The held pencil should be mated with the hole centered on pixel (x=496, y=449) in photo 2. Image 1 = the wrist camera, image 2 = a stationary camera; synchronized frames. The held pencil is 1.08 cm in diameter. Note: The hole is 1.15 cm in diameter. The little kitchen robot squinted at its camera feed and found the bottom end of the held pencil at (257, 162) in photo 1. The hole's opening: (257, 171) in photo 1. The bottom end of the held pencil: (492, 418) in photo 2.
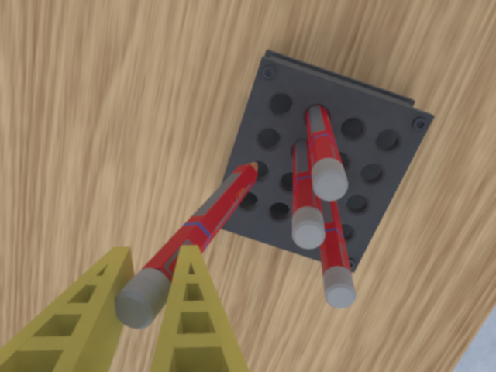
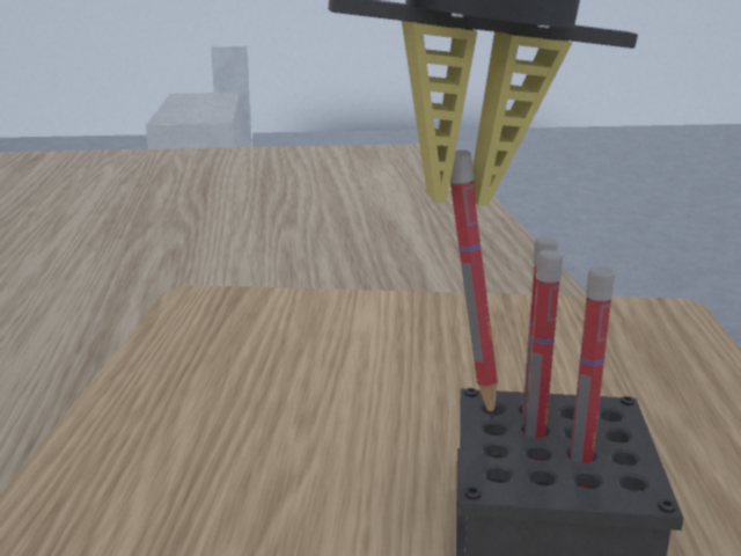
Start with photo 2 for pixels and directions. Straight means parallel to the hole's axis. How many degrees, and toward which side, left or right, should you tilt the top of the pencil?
10 degrees, right

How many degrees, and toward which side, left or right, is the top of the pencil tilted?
10 degrees, left

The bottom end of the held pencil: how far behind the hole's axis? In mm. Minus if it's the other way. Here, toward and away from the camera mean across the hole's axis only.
8.7

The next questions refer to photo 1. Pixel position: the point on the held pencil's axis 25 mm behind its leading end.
(243, 178)

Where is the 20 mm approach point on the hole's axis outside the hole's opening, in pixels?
(254, 186)

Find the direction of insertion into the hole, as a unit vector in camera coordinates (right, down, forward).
[0.10, -0.39, 0.91]

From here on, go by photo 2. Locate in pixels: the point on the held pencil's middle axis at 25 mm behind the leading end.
(485, 369)

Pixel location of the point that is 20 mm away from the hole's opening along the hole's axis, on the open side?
(499, 410)

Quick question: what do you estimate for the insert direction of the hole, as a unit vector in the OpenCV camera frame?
[0.00, 0.94, 0.35]

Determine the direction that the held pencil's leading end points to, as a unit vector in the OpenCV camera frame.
[0.16, 0.93, 0.34]

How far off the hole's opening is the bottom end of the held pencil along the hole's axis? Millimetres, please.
10.9 mm

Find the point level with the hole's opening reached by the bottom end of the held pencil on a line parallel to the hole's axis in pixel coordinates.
(490, 438)

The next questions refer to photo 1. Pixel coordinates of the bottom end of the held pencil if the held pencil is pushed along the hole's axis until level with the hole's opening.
(258, 155)

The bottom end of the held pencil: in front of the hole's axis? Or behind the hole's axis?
In front
